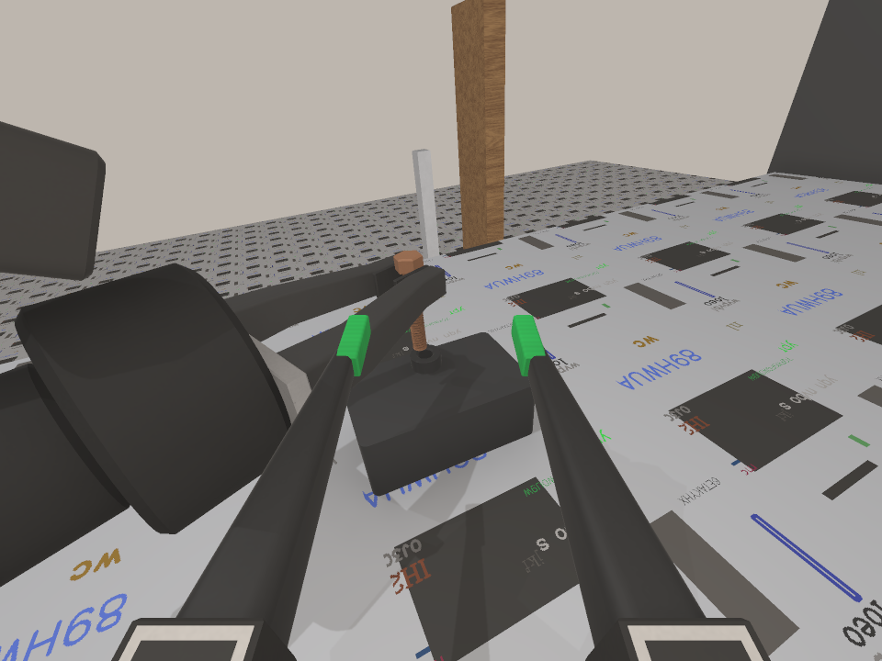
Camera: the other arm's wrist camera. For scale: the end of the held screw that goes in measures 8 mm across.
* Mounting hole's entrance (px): x=425, y=353
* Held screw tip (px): x=420, y=347
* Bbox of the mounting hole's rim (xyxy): [417, 348, 432, 357]
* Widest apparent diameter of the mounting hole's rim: 15 px
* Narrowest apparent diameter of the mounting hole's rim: 9 px
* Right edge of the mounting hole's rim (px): x=432, y=352
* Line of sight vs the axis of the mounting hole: 54.4 degrees
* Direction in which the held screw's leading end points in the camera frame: [0.08, 0.84, 0.54]
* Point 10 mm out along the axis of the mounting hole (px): x=423, y=339
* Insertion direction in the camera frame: [0.08, 0.84, 0.54]
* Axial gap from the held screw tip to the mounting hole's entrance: 11 mm
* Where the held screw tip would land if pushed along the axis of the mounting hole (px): x=422, y=363

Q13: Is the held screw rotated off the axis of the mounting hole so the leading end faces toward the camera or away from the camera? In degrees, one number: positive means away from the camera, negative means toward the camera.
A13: 0.0

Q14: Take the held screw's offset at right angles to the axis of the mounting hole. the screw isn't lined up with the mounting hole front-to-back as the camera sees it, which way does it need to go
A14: back, away from the camera

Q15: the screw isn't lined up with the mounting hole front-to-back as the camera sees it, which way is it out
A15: forward, toward the camera
